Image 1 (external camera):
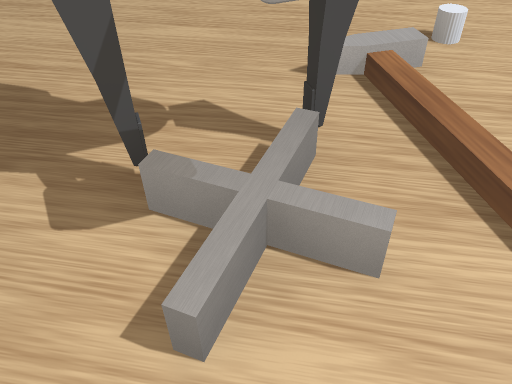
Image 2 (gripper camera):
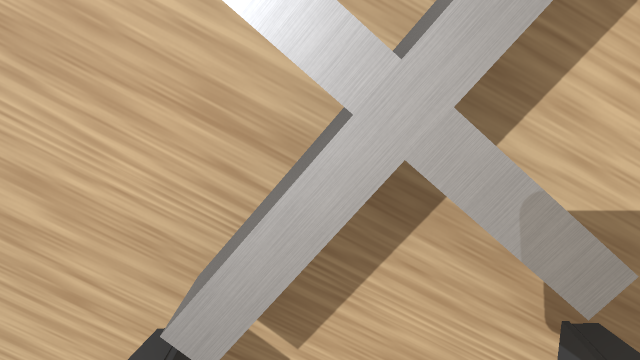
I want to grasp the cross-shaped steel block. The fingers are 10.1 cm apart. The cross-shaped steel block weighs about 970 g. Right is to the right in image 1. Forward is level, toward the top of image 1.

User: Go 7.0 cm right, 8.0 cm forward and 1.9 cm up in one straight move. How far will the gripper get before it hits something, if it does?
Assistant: All the way
